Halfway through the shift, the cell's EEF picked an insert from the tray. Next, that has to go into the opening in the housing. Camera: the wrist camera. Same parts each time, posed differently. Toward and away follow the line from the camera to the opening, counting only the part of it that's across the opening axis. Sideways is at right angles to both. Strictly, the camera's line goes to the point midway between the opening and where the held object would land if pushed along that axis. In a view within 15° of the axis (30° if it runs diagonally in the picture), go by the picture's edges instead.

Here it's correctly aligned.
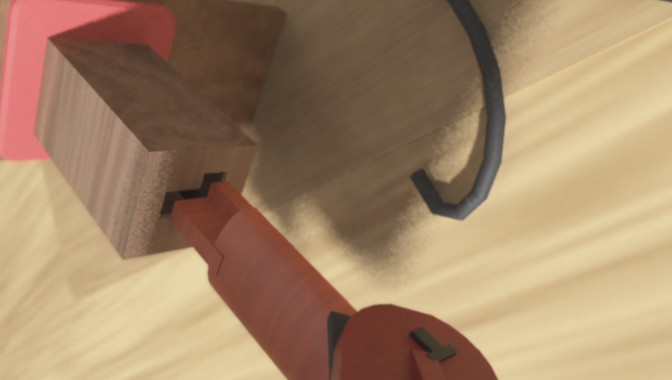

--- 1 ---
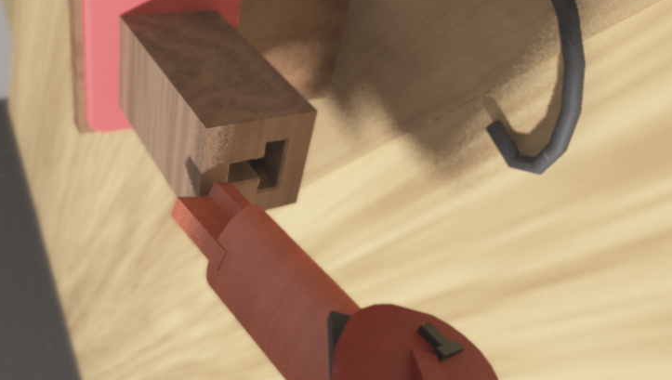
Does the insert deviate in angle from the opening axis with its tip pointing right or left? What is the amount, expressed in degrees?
Left, 6°
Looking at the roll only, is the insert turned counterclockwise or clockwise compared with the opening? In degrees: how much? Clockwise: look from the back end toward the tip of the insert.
Clockwise, 18°

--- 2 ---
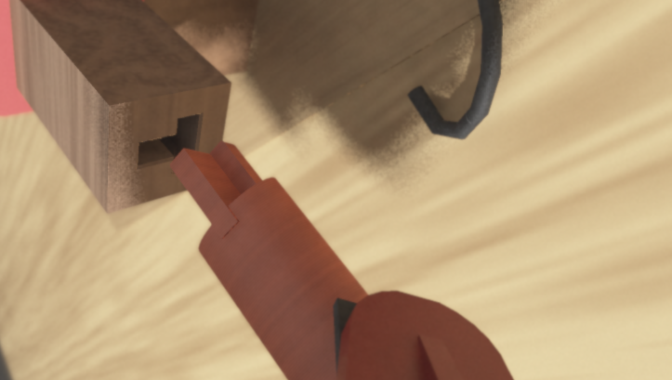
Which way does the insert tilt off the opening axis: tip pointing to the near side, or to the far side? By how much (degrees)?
Near side, 11°
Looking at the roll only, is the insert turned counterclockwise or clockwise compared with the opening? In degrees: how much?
Clockwise, 31°

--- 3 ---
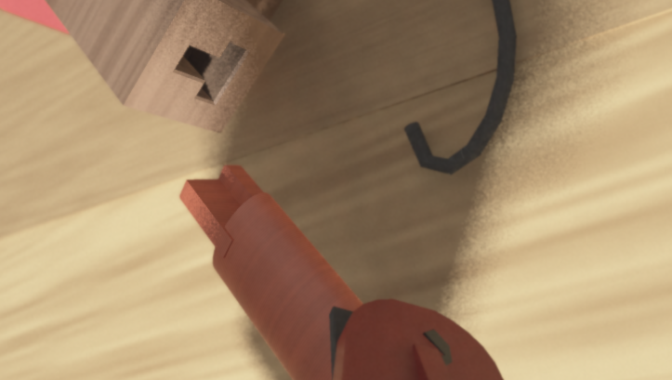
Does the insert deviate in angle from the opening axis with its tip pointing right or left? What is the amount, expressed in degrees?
0°
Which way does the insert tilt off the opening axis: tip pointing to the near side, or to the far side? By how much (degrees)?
0°
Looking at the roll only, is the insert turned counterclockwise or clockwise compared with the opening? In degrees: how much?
Counterclockwise, 11°

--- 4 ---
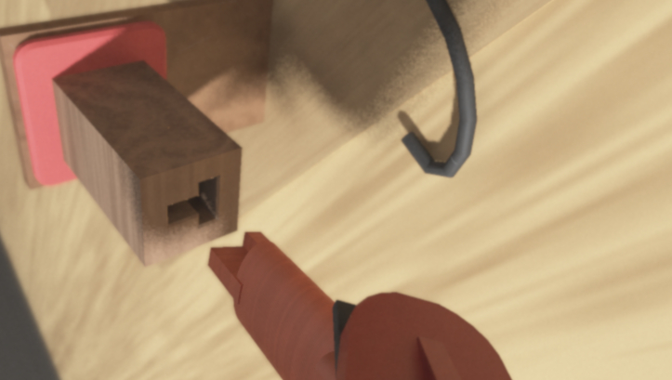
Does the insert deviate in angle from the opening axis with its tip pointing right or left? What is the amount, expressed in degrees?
Right, 1°
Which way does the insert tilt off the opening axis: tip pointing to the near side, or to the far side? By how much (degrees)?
Far side, 18°
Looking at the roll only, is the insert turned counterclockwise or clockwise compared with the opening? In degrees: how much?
Clockwise, 15°

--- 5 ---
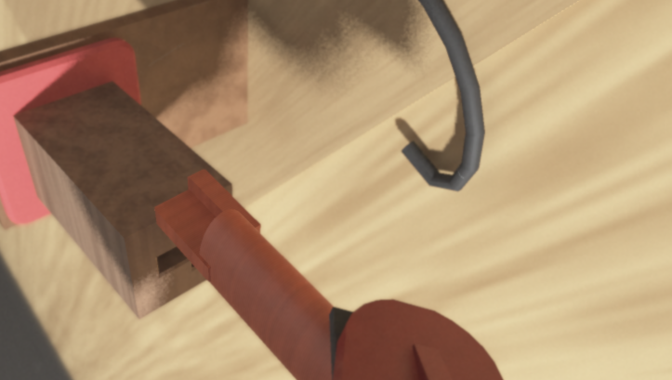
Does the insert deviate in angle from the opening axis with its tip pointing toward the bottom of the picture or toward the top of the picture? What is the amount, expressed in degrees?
Up, 2°
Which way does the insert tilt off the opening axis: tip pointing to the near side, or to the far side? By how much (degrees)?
Near side, 4°
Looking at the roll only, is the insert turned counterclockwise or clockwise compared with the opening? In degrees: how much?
Counterclockwise, 2°

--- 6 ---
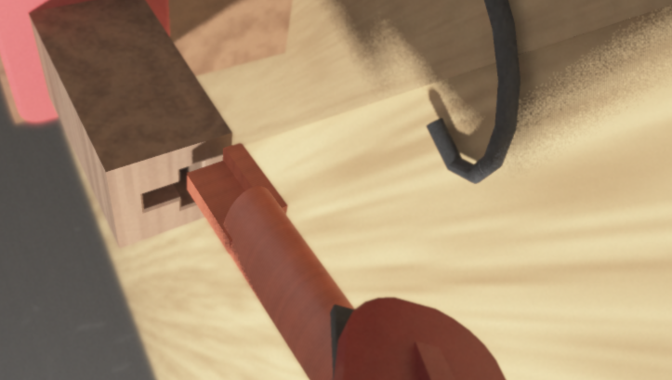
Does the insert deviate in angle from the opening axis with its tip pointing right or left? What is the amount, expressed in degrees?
Left, 2°
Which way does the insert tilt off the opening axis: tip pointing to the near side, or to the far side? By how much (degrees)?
Far side, 1°
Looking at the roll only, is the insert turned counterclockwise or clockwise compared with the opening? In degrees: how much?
Clockwise, 1°

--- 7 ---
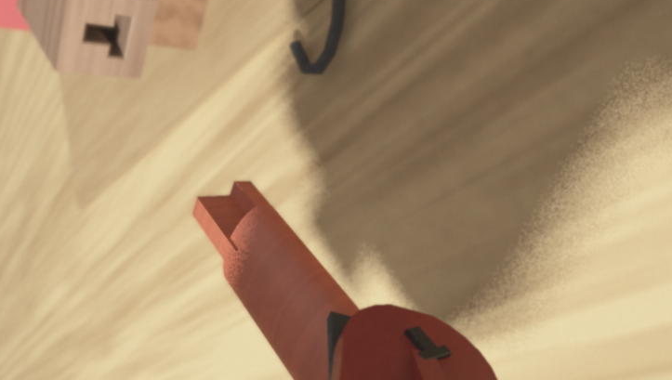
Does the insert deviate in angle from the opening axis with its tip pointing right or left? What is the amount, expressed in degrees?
0°
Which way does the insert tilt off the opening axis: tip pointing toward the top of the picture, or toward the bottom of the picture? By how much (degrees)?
0°
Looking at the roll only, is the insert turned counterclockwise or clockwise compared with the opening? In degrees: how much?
0°
